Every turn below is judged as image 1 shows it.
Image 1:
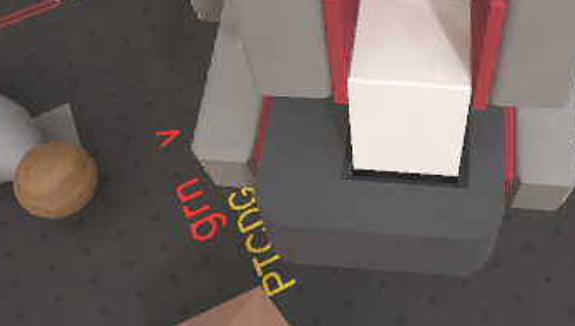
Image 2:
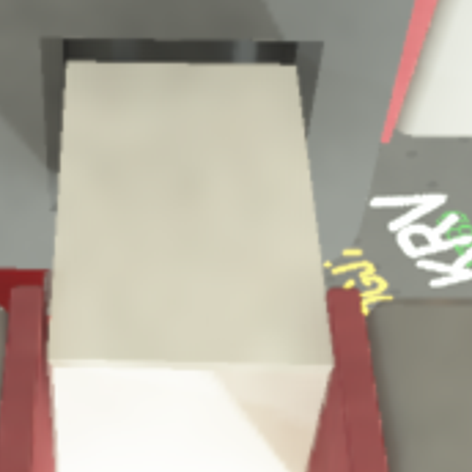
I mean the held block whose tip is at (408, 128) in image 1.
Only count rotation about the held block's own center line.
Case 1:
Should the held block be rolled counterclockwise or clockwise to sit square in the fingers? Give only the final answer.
counterclockwise
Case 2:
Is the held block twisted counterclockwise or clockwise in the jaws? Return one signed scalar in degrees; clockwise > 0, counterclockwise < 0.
2
